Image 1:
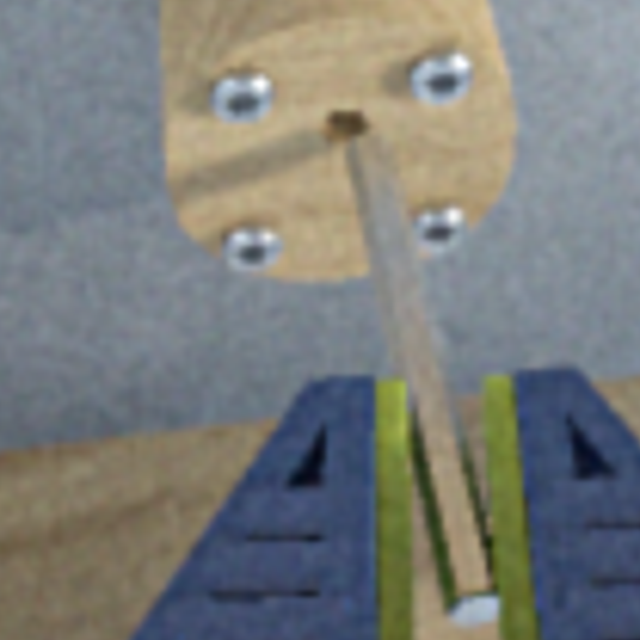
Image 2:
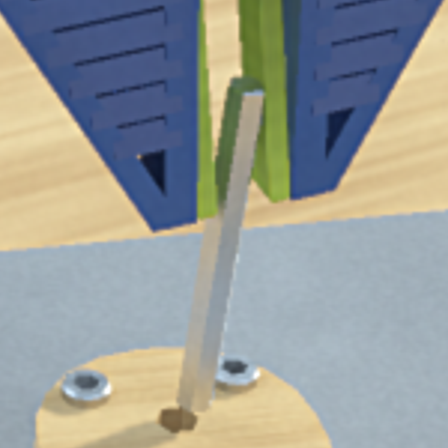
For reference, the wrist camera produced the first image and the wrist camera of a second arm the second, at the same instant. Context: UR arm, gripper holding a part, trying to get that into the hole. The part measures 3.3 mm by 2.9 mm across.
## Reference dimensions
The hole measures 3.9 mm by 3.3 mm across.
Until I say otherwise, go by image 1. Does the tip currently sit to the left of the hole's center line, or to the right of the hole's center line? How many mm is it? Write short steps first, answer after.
Tip at x=367, y=145, hole at x=345, y=127
Gap along the axis ≈ 1.7 mm
Pushed straight in, it lands at x=364, y=126
Its miss has a component of 19.3 px right
Scale that way ≈ 14.61 px/mm
Offset = 19.3 / 14.61 = 1.3 mm
Answer: 1.3 mm right
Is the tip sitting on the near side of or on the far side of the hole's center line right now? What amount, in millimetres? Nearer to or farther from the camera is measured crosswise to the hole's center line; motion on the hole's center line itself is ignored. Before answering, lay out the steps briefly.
Image 1: tip at x=367, y=145, hole at x=345, y=127
Image 2: tip at x=194, y=403, hole at x=177, y=419
Let g be the gap along the axis, d the offset away from image 1's camera, and s the offset to the right in image 1
s ≈ 1.3 mm
In image 1 it looks 1.4 mm out along the axis: 0.75 g + 0.66 d = 1.4
In image 2 it looks 1.5 mm out along the axis: 0.79 g - 0.56 d + 0.27 s = 1.5
Solving: g = 1.6 mm, d = 0.3 mm
Answer: 0.3 mm to the far side
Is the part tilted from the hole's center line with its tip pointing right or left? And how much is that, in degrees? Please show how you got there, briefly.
Tip at x=367, y=145
30 mm back along its center line: x=472, y=591
If it were straight, that would be at x=443, y=596
The difference has a component of 29.7 px right
At about 19.08 px/mm, that's 29.7 / 19.08 = 1.6 mm
Its back end leans asin(1.6 / 30) = 3° that way, so its tip points left
Answer: 3° left
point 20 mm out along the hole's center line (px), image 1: x=386, y=394
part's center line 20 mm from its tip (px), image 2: x=227, y=205
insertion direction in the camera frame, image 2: [0.00, 0.83, 0.56]
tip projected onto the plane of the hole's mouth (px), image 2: x=192, y=418
